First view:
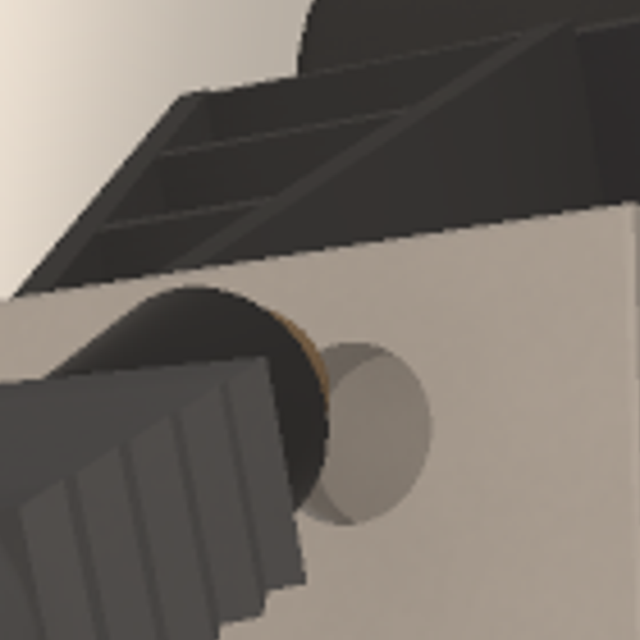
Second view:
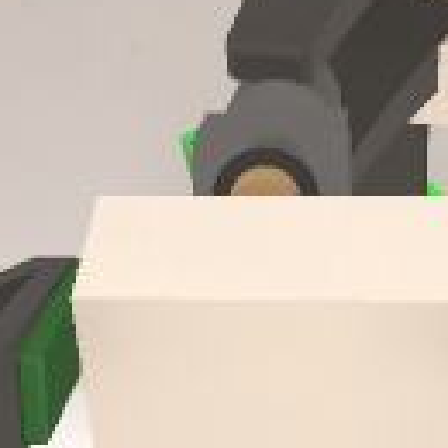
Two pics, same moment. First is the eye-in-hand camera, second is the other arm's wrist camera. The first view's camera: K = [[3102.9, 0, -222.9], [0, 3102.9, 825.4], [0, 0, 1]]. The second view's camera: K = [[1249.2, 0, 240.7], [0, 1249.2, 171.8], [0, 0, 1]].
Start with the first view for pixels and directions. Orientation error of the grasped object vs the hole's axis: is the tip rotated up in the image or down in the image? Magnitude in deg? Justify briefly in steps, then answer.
Tip at x=257, y=384
20 mm back along its center line: x=48, y=513
If it were straight, that would be at x=28, y=340
The difference has a component of 166.7 px down in the image
At about 23.74 px/mm, that's 166.7 / 23.74 = 7.0 mm
Its tail end leans asin(7.0 / 20) = 20° that way, so its tip points up in the image
Answer: up, 20°

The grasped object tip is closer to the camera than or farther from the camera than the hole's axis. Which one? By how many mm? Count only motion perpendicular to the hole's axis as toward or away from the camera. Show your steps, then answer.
The first view: tip at x=257, y=384, hole at x=347, y=433
The second view: tip at x=262, y=213, hole at x=248, y=266
Let g be the gap along the axis, d the offset away from the first view's camera, and s the offset downward in the first view
s ≈ -1.5 mm
In the first view it looks 4.6 mm out along the axis: 0.46 g + 0.89 d + 0.01 s = 4.6
In the second view it looks 1.0 mm across the axis (right is positive): 0.93 d + 0.36 s = 1.0
Solving: g = 6.8 mm, d = 1.7 mm
Answer: farther, 1.7 mm

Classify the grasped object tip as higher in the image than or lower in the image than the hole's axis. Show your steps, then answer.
Tip at x=257, y=384, hole at x=347, y=433
Gap along the axis ≈ 6.7 mm
Pushed straight in, it lands at x=323, y=397
Its miss has a component of 31.6 px up in the image
Scale that way ≈ 20.66 px/mm
Offset = 31.6 / 20.66 = 1.5 mm
Answer: higher

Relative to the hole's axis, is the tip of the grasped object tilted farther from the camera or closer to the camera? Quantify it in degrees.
farther, 5°

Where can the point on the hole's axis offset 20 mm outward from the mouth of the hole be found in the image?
x=136, y=396

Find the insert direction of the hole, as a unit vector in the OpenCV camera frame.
[0.61, -0.02, 0.79]

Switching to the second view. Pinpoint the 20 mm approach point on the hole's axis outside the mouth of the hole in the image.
x=257, y=158

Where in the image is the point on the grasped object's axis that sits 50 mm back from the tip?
x=283, y=122

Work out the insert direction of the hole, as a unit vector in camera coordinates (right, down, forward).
[-0.06, 0.57, -0.82]

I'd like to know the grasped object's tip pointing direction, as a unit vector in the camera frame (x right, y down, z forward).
[-0.08, 0.23, -0.97]

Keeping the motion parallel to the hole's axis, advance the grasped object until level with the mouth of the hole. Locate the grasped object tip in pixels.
x=259, y=251

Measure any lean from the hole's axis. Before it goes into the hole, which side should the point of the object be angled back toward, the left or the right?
It should be angled back toward the right.

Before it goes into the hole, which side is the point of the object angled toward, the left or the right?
It's angled toward the left.
